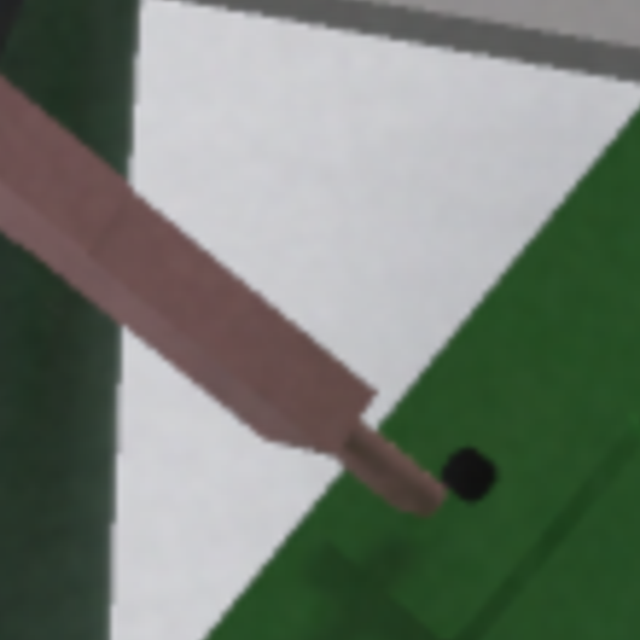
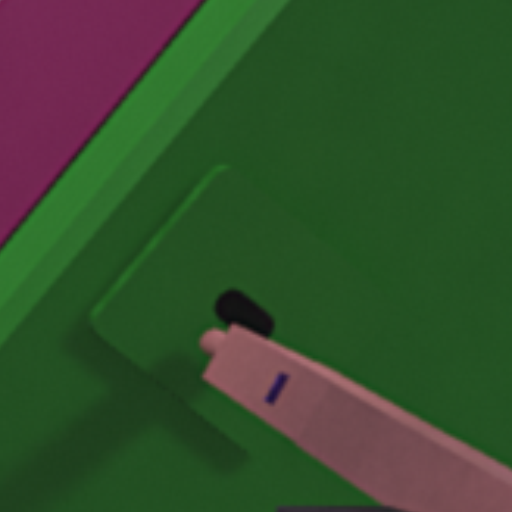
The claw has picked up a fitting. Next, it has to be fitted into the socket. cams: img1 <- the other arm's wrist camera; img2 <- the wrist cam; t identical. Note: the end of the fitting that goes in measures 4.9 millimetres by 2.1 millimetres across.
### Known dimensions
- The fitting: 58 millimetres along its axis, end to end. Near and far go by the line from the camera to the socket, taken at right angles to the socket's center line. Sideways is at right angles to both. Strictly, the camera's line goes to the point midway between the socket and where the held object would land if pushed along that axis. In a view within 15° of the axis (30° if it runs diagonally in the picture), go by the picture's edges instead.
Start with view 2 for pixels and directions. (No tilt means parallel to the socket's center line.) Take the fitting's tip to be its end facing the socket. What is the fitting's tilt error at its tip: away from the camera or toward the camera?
The tip is off by 2° away from the camera.
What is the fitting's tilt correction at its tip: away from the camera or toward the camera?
The tip needs 2° toward the camera.
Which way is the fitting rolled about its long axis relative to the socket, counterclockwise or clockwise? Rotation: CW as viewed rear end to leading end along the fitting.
counterclockwise
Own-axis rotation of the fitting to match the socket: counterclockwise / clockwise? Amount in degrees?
clockwise, 13 degrees
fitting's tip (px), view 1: (420,499)
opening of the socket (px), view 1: (469,474)
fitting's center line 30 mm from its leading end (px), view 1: (42,189)
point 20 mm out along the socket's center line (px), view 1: (227,275)
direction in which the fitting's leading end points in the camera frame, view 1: [0.75, 0.60, 0.28]
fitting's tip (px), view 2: (228,349)
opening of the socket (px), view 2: (244,316)
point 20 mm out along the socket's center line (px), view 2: (356,381)
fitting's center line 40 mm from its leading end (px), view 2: (471,500)
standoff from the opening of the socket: 1.5 mm
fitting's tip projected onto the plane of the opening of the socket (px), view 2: (221,345)
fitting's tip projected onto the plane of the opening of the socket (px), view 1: (438,513)
